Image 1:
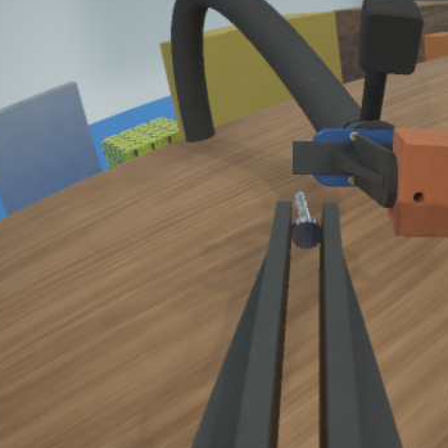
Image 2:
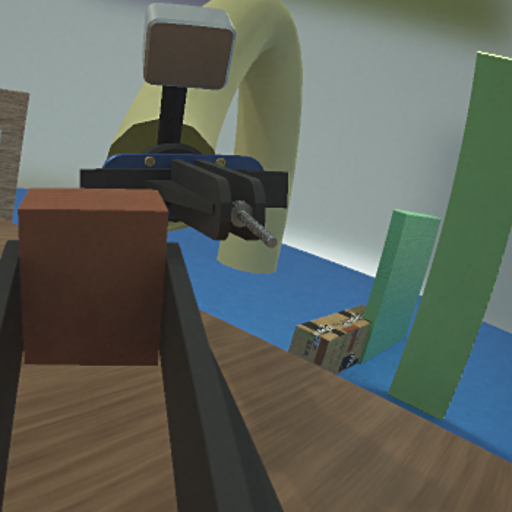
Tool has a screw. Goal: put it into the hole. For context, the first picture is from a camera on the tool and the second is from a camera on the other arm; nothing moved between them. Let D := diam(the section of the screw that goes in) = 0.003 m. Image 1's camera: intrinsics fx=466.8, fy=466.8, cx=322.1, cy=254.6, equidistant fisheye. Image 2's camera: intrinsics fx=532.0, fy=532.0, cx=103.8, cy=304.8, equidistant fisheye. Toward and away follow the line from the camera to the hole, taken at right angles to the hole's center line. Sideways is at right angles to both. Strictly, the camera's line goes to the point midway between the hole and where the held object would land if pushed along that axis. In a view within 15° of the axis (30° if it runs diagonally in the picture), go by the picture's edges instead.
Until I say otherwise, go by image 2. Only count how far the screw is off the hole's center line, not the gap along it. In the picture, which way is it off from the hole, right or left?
right

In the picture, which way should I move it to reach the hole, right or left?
left

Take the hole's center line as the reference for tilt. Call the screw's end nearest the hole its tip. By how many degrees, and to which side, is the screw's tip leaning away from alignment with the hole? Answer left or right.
3 degrees, right

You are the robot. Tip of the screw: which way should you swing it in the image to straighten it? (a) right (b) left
b

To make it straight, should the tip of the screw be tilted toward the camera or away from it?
The tip should be tilted 3° toward the camera.

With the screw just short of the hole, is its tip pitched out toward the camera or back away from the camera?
Back away from the camera
